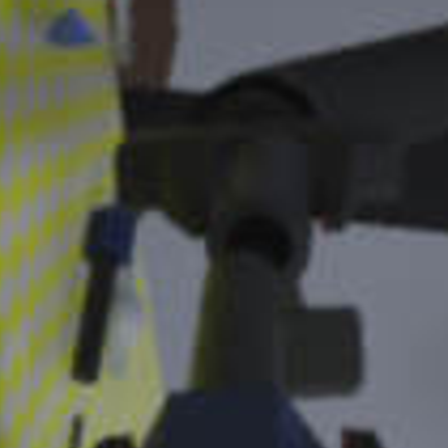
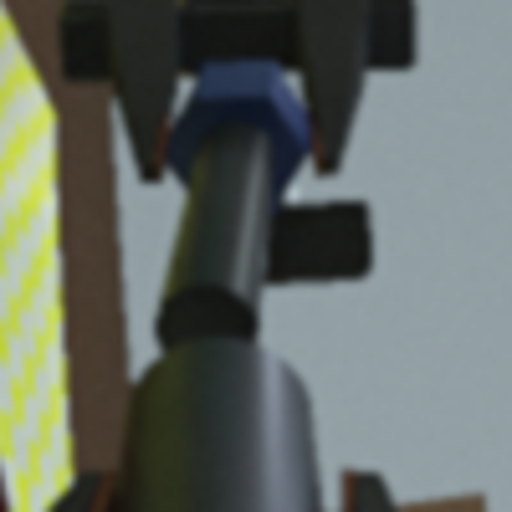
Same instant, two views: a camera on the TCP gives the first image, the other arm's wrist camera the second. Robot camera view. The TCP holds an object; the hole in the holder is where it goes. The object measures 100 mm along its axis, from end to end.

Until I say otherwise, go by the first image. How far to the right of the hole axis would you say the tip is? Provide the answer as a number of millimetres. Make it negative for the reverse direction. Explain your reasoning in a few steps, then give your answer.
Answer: Tip at [241, 285], hole at [258, 246]
Gap along the axis ≈ 24.0 mm
Pushed straight in, it lands at [250, 249]
Its miss has a component of 7.5 px to the left
Scale that way ≈ 4.37 px/mm
Offset = 7.5 / 4.37 = 1.7 mm
So: -1.7

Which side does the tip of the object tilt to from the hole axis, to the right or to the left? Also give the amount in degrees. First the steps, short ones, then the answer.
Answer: Tip at [241, 285]
50 mm back along its center line: [234, 391]
If it were straight, that would be at [216, 391]
The difference has a component of 18.0 px to the right
At about 6.15 px/mm, that's 18.0 / 6.15 = 2.9 mm
Its tail end leans asin(2.9 / 50) = 3° that way, so its tip points to the left
So: 3° left
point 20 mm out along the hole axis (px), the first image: [251, 275]
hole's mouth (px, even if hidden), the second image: [219, 421]
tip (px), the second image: [206, 331]
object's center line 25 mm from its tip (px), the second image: [218, 259]
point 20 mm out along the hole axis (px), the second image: [219, 347]
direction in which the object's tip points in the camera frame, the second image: [0.03, 0.61, -0.80]
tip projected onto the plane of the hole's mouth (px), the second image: [203, 417]

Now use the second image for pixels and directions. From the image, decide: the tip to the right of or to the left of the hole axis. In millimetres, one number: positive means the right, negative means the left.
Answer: -2.0

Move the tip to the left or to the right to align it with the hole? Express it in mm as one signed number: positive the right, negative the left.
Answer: 2.0
